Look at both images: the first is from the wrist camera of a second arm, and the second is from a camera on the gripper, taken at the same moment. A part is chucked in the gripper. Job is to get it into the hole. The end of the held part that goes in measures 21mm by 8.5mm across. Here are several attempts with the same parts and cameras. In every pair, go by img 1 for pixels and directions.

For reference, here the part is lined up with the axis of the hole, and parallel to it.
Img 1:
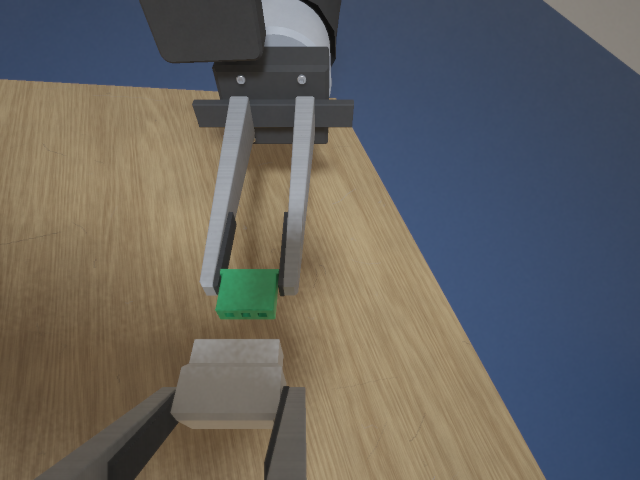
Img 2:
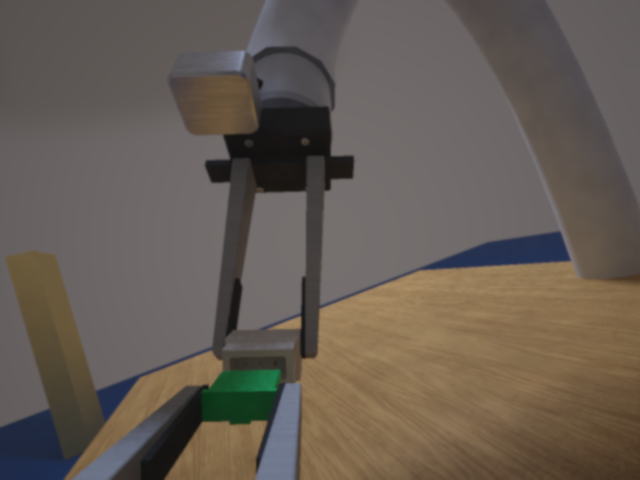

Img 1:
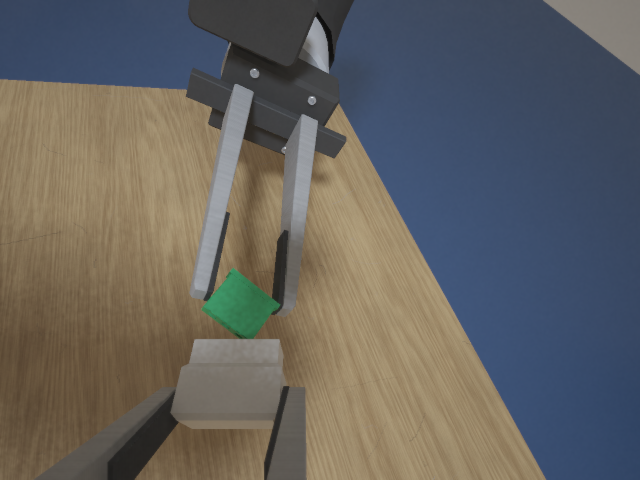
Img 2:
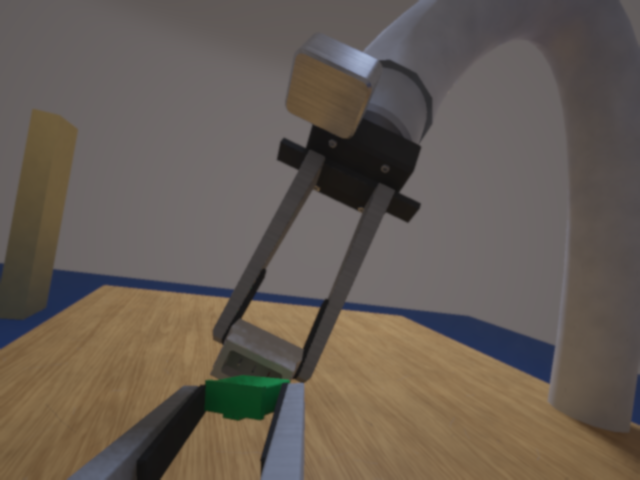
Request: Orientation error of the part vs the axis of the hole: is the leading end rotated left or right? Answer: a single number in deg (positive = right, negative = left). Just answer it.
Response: -29
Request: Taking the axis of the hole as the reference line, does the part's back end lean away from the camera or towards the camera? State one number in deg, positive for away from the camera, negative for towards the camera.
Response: -10
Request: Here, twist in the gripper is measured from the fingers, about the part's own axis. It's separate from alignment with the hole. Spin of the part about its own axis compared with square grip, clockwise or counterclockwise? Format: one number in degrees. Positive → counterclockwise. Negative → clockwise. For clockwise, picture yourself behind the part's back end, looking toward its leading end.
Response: -2
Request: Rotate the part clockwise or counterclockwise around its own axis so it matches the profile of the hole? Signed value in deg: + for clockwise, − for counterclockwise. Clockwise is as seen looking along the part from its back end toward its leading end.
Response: 29

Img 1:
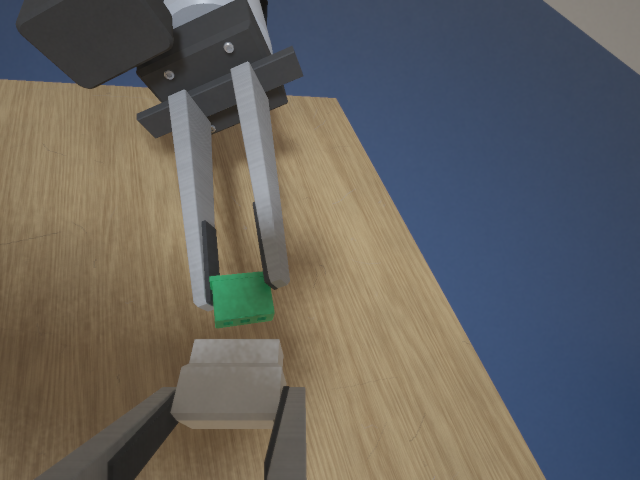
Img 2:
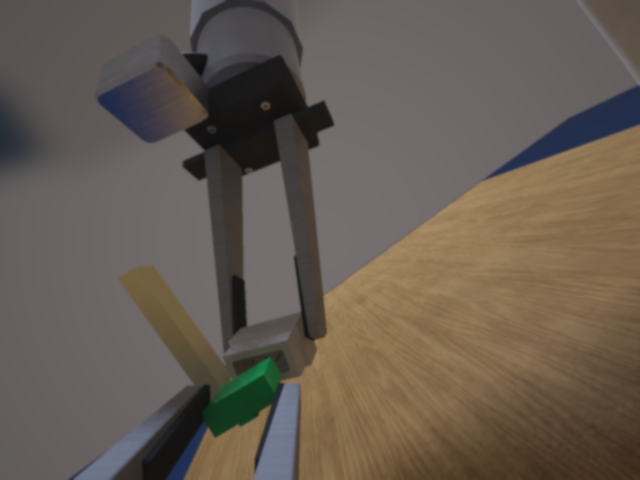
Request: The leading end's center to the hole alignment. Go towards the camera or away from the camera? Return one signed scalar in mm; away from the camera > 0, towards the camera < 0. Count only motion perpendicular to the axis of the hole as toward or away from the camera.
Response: -0.1
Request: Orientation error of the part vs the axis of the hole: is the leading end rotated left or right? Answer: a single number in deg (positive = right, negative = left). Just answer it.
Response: 14
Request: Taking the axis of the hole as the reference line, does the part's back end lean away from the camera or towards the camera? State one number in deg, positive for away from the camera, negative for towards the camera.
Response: -4
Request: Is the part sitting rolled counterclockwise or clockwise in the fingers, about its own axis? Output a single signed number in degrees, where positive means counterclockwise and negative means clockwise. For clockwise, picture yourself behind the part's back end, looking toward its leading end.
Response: 30
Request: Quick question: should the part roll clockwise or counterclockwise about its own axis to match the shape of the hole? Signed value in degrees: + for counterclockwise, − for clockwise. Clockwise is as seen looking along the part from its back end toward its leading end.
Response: -12

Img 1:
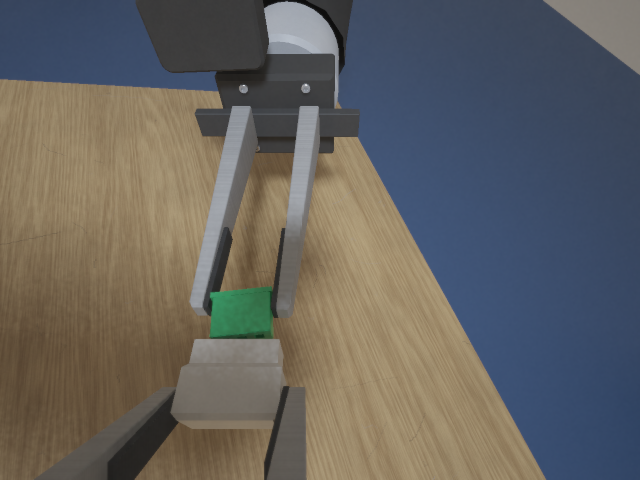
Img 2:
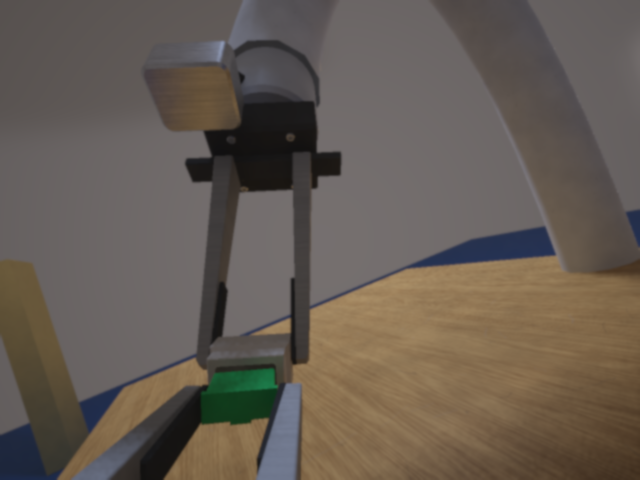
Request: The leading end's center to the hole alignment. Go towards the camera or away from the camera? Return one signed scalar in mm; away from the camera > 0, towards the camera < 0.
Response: -0.3
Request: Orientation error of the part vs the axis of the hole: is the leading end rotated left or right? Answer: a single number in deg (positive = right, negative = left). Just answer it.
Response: 6
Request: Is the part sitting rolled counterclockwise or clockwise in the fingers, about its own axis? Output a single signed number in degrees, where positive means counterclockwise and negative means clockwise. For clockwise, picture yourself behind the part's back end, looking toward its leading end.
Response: 0
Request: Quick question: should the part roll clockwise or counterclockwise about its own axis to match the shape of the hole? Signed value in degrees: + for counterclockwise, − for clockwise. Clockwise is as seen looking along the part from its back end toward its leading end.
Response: 1

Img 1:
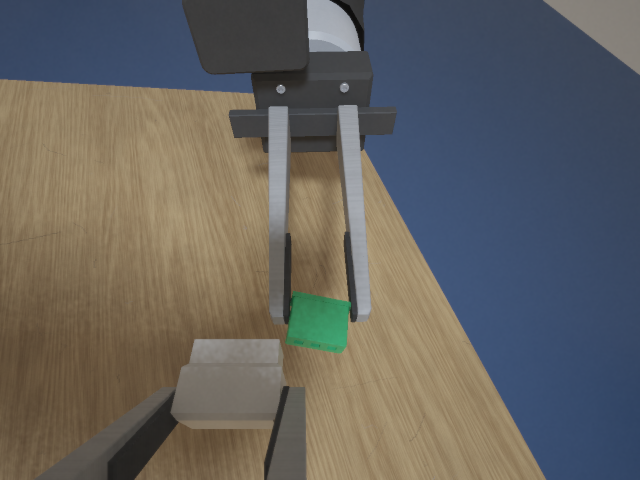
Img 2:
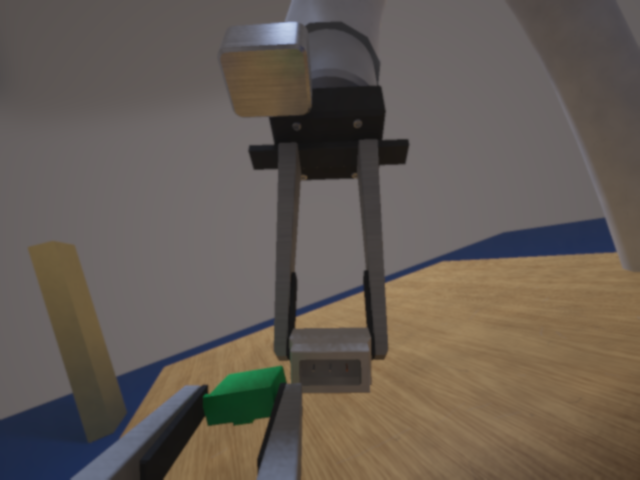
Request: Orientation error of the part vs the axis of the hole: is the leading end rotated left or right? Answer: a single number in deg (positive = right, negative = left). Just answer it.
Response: -6
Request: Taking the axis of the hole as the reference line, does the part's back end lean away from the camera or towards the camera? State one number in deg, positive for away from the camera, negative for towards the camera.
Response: -1
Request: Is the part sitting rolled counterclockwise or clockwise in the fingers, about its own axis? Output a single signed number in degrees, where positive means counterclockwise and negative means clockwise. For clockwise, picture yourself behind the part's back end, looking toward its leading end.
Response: 11
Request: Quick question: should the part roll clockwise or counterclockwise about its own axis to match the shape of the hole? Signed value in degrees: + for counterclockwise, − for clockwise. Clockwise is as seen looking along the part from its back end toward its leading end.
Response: -11
